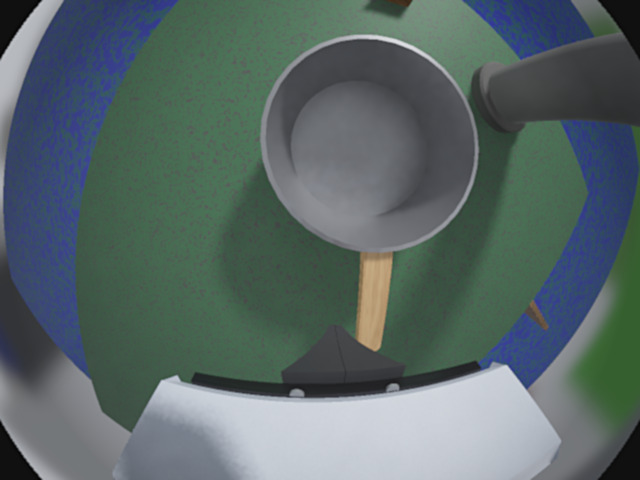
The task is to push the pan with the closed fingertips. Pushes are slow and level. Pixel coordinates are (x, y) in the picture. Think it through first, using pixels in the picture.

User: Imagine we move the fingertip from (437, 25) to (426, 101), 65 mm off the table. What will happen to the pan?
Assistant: Center of mass: (368, 150)
Looking along the push, its line passes 26 mm left of the center of mass.
Pushing on the left turns it clockwise.
Answer: It slides, and turns clockwise by about 10° (seen from above).
